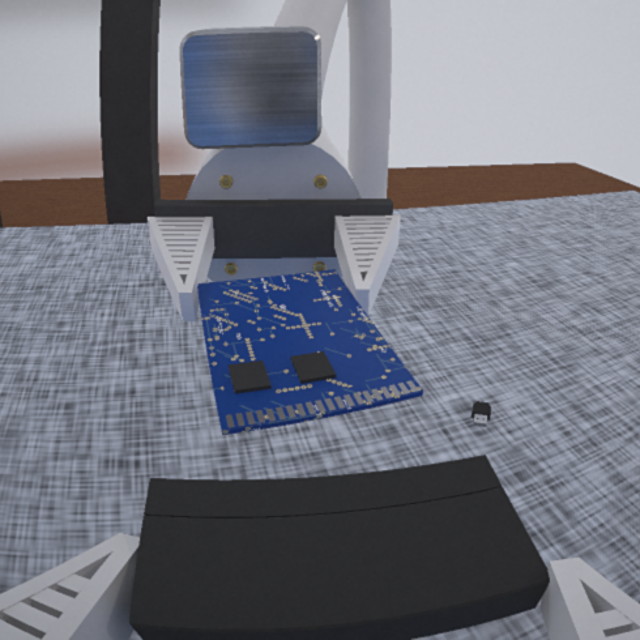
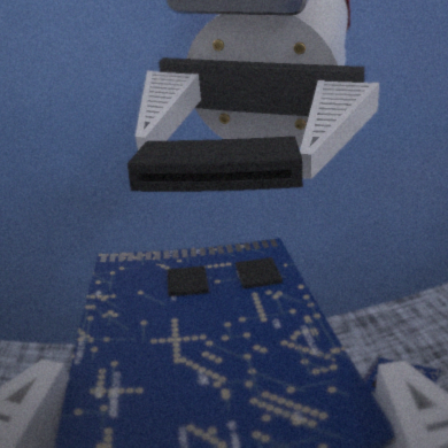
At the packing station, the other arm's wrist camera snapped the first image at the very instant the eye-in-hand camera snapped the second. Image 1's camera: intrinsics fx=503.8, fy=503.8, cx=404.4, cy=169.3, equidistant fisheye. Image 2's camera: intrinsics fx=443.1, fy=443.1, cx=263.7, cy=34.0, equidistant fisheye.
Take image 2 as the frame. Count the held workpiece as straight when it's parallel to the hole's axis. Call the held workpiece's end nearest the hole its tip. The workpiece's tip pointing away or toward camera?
away
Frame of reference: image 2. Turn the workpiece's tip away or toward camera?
toward
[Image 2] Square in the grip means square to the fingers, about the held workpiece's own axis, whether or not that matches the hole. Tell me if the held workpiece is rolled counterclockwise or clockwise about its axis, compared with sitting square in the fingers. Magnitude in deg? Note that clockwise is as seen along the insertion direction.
0°
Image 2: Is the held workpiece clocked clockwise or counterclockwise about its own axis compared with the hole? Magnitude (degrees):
0°
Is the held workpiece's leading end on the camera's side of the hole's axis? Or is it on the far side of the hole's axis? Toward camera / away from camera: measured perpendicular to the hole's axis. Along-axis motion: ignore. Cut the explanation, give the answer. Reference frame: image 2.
Far side
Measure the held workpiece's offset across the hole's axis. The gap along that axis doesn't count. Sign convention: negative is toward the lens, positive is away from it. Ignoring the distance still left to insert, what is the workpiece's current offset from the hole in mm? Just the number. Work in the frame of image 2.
9
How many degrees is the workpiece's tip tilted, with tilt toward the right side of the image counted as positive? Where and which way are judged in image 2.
-10°
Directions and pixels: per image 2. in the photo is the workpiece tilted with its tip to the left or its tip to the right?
left
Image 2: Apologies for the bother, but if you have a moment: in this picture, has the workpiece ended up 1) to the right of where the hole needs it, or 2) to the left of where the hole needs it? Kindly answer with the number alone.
2
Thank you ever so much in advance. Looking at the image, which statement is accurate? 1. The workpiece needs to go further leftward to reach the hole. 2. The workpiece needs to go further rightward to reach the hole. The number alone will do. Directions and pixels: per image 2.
2
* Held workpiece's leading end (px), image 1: (327, 415)
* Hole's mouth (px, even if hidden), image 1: (322, 492)
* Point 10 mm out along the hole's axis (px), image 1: (314, 445)
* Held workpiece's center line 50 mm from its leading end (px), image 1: (273, 295)
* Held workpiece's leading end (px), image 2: (189, 251)
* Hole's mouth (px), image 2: (213, 177)
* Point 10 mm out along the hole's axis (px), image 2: (210, 191)
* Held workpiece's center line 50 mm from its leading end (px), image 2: (216, 422)
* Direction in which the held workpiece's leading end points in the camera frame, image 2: [-0.21, -0.03, 0.98]
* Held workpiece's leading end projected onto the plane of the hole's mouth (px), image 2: (202, 205)
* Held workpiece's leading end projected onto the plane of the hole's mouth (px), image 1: (348, 521)
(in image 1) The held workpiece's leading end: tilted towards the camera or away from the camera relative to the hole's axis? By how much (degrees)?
Away, 1°
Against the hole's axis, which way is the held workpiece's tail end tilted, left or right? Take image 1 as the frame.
Left
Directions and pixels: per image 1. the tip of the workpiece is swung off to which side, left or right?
right
